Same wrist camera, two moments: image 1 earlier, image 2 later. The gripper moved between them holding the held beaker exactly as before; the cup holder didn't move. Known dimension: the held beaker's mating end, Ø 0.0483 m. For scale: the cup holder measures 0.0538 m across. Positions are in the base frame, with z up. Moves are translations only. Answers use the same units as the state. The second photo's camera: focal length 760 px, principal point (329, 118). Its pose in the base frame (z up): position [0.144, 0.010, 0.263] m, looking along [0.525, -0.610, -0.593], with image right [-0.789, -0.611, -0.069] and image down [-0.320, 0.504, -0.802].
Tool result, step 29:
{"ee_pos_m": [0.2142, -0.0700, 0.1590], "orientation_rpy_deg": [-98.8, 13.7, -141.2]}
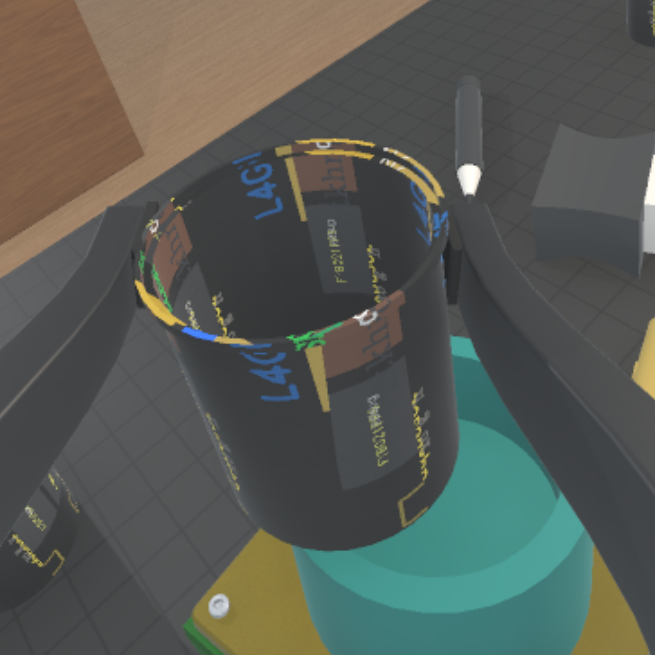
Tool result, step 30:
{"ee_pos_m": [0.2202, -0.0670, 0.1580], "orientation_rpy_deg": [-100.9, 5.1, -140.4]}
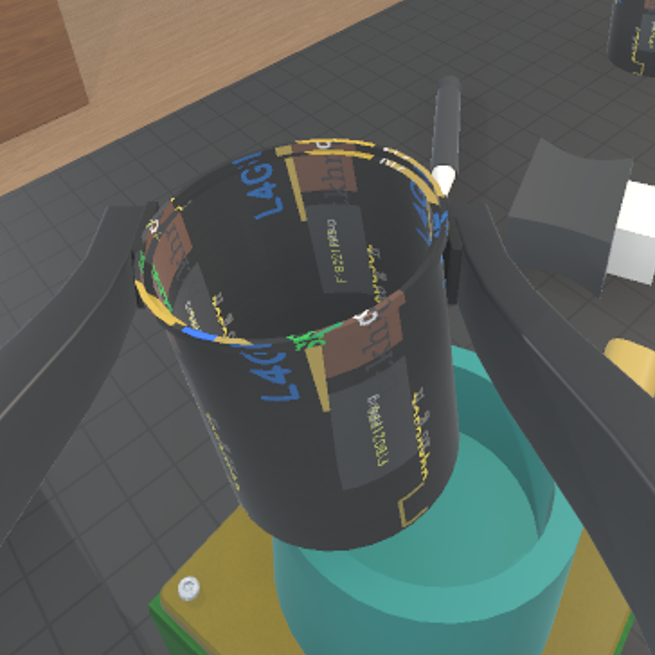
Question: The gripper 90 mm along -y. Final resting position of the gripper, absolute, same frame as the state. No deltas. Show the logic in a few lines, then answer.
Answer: Now at [0.2202, -0.0670, 0.1580]
Move by [0.0000, -0.0900, 0.0000]
x: 0.2202 + 0.0000 = 0.2202
y: -0.0670 - 0.0900 = -0.1570
z: 0.1580 + 0.0000 = 0.1580
So: [0.2202, -0.1570, 0.1580]

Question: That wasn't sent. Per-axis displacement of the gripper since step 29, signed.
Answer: [0.0060, 0.0030, -0.0010]

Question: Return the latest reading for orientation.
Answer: [-100.9, 5.1, -140.4]
